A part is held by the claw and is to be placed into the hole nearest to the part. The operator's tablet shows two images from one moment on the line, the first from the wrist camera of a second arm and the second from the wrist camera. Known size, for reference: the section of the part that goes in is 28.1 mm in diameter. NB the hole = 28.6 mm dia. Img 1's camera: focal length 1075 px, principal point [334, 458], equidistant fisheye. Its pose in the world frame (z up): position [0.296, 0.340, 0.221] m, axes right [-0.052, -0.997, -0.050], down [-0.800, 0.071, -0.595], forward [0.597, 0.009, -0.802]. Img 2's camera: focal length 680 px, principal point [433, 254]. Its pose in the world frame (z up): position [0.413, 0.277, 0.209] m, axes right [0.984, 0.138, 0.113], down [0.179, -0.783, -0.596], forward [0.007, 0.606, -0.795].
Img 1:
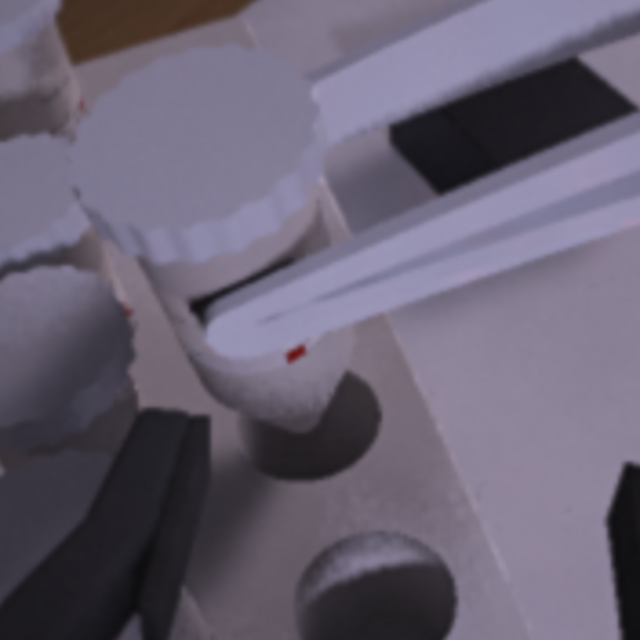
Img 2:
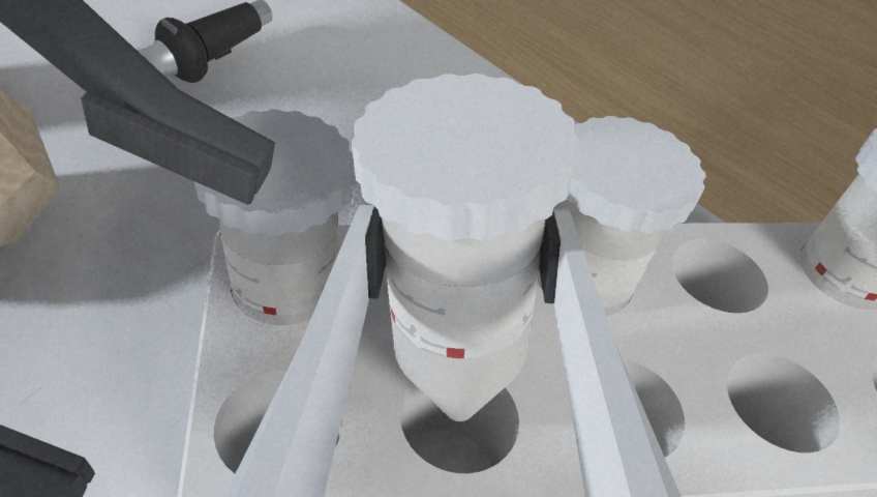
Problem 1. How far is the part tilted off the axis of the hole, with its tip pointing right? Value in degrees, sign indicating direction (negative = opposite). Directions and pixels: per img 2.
8
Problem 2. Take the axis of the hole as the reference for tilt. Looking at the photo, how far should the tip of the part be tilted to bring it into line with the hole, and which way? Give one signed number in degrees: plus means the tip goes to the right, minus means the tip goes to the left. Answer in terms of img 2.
-8°
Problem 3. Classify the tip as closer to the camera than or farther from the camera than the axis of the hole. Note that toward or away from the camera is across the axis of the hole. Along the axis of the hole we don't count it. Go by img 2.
farther
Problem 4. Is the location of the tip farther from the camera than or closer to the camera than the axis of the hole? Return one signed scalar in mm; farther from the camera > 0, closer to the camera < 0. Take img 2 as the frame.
0.8
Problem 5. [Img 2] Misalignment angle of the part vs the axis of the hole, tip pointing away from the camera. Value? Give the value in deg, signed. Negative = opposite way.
-1
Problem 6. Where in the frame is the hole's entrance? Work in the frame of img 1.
[307, 420]
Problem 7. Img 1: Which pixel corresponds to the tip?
[301, 416]
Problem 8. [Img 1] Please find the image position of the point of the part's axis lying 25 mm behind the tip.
[274, 345]
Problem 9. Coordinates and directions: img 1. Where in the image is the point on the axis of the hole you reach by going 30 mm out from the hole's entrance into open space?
[281, 316]
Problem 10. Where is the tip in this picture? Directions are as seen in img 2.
[459, 408]
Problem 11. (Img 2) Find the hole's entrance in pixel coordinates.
[459, 415]
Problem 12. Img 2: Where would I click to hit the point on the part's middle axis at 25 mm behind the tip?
[460, 343]
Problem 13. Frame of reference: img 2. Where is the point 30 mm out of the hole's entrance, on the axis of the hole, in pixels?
[479, 344]
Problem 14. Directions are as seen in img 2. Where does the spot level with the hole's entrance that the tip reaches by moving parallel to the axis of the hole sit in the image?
[458, 412]
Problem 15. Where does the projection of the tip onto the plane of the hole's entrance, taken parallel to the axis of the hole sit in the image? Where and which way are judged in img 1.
[303, 423]
